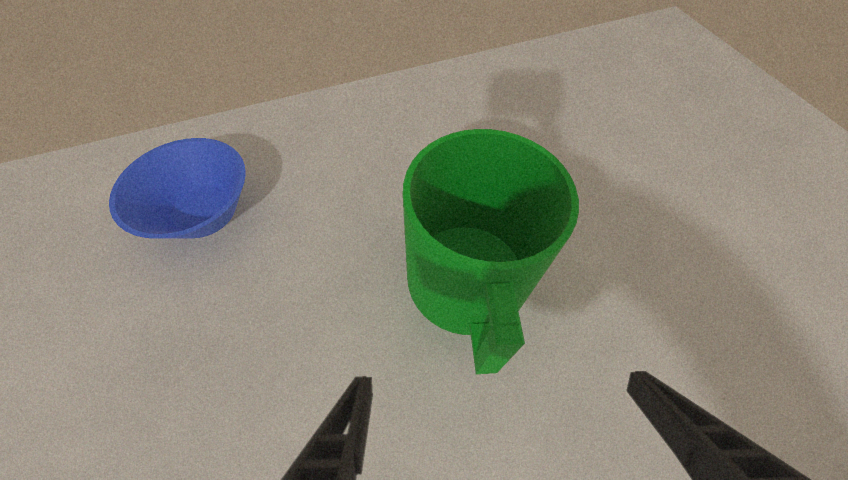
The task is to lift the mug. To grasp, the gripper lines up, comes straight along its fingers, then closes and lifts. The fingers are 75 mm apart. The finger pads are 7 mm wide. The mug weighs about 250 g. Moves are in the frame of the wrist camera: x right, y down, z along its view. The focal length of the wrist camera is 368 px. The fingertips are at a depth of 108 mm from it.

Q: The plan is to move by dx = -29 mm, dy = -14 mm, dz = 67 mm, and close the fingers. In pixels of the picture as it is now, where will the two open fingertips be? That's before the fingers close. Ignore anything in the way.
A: [330, 301] and [488, 298]

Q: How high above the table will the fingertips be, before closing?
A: 70 mm

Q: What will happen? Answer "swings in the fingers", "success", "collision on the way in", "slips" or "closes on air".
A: collision on the way in
